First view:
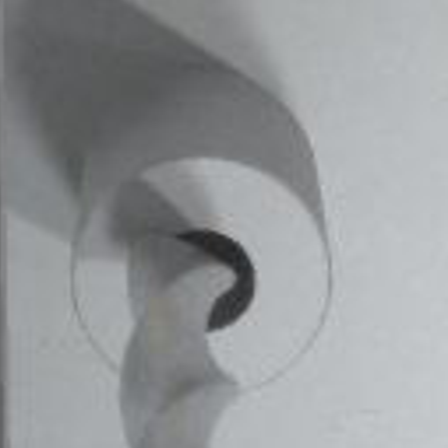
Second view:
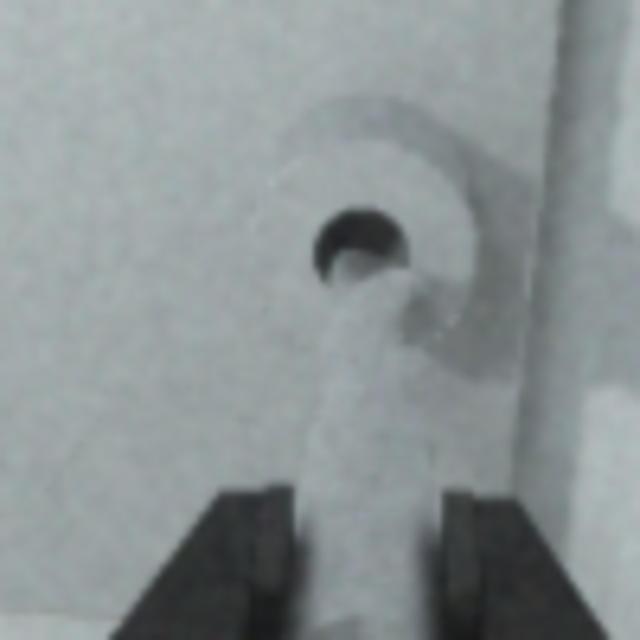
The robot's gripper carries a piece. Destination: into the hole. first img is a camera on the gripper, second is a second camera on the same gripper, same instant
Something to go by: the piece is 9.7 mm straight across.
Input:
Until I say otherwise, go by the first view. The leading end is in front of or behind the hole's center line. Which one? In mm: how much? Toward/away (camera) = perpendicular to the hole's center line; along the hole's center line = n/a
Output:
2 mm in front
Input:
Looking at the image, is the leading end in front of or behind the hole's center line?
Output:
in front
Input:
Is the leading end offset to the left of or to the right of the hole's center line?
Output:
left
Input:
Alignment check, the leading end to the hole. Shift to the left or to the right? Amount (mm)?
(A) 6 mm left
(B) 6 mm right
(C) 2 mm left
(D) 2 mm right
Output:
D
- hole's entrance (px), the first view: (201, 281)
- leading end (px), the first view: (181, 264)
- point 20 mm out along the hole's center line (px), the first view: (202, 369)
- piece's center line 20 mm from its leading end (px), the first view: (180, 352)
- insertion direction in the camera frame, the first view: [-0.02, -0.52, 0.85]
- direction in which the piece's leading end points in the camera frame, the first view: [-0.02, -0.53, 0.85]
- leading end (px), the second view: (378, 278)
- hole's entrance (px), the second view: (361, 254)
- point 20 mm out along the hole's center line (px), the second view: (357, 311)
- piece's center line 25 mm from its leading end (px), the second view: (375, 354)
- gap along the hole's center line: 1 mm
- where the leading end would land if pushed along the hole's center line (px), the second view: (378, 275)
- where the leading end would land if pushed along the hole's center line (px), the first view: (181, 260)
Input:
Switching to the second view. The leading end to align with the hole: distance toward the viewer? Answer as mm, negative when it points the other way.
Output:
2
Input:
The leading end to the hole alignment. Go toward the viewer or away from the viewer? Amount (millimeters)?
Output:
2 mm toward
